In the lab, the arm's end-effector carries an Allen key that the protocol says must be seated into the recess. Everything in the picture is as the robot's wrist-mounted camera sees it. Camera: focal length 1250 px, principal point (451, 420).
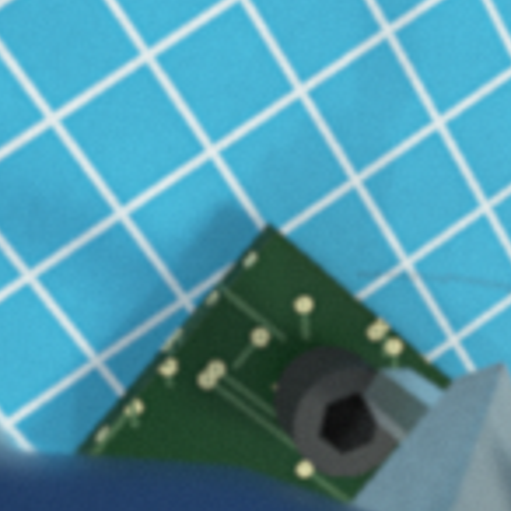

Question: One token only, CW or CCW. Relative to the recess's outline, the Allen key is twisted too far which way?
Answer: CW
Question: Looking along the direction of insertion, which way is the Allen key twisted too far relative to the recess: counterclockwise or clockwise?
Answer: clockwise
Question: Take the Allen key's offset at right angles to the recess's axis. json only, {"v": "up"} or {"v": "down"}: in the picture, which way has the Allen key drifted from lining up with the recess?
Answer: {"v": "up"}
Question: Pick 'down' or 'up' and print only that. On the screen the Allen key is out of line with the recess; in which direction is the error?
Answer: up
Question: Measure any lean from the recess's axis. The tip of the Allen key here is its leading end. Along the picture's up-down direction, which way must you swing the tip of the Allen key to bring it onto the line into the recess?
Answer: Upward
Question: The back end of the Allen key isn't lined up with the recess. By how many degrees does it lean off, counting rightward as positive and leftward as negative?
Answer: -5°
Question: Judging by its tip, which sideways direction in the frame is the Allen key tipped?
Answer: Right
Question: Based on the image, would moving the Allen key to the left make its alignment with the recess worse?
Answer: No
